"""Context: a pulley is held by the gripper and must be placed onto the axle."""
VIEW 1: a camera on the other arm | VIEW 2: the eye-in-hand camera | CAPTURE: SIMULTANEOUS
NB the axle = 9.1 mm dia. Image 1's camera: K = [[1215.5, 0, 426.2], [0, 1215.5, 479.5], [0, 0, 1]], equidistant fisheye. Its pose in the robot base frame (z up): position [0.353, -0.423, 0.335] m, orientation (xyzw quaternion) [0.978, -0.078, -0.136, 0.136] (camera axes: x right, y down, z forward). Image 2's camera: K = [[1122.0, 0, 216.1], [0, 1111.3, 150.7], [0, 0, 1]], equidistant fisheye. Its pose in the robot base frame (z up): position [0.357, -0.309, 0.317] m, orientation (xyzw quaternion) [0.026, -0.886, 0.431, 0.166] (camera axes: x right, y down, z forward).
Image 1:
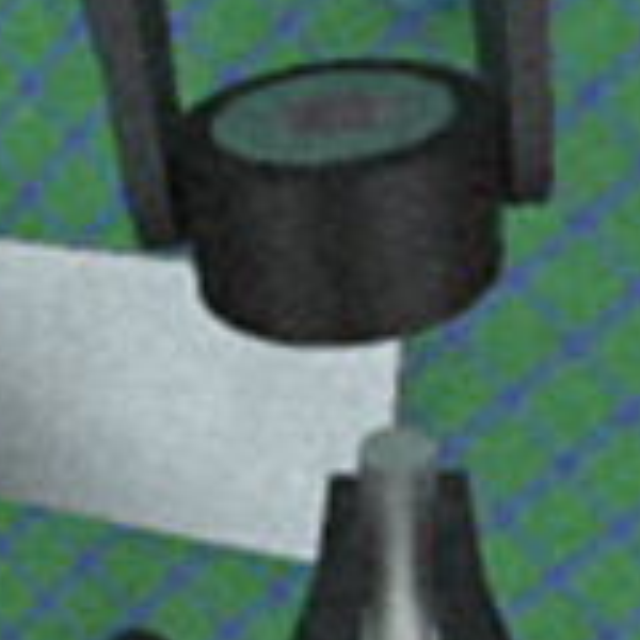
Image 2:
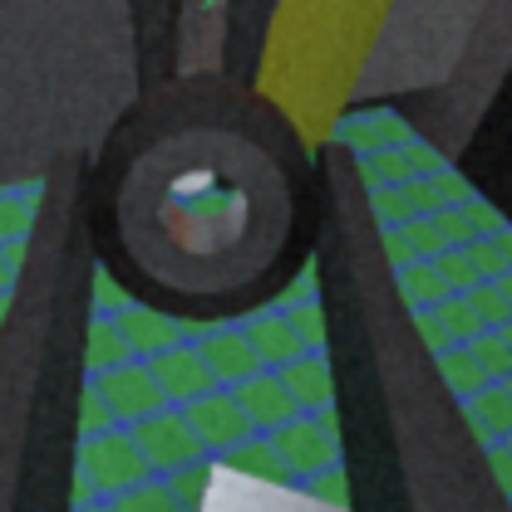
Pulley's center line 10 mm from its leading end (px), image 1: (340, 178)
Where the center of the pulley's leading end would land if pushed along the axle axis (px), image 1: (359, 484)
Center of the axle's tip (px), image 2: (186, 166)
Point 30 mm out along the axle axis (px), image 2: (168, 232)
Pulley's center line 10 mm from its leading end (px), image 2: (203, 198)
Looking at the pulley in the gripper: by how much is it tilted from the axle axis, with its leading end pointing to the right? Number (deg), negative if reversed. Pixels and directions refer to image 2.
-3
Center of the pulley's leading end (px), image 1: (350, 269)
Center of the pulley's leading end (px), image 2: (203, 178)
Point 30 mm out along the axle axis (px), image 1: (392, 203)
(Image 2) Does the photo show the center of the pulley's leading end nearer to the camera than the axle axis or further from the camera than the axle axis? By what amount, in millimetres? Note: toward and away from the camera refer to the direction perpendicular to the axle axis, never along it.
7.7 mm nearer
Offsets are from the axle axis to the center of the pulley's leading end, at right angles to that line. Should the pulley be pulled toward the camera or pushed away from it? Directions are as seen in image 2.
pushed
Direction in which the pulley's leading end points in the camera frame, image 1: [0.07, 0.77, 0.63]
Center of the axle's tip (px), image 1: (396, 447)
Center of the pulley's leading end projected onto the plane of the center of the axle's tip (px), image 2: (214, 128)
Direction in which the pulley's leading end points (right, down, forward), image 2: [-0.02, -0.24, 0.97]
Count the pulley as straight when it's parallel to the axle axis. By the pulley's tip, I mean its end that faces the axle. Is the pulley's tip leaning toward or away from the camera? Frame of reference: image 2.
It's leaning away from the camera.
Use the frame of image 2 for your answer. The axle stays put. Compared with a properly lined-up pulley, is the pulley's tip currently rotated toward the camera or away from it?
The tip is rotated 4° away from the camera.
